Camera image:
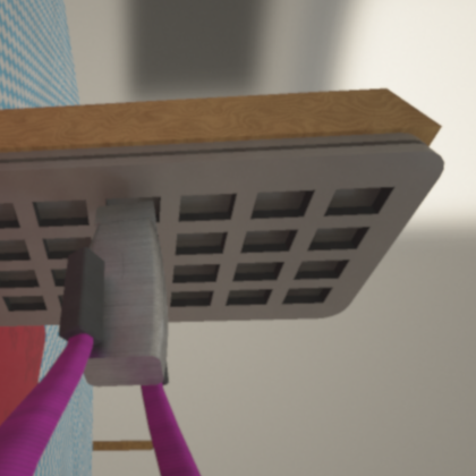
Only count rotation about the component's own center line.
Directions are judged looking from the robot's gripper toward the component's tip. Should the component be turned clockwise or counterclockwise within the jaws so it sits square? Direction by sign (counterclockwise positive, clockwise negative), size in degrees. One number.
28

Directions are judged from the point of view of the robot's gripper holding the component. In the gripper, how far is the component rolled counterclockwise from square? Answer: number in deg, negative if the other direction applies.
-28

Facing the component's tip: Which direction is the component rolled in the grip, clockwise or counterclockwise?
Counterclockwise

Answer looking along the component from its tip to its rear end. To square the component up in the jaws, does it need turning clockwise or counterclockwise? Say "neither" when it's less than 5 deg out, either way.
Clockwise
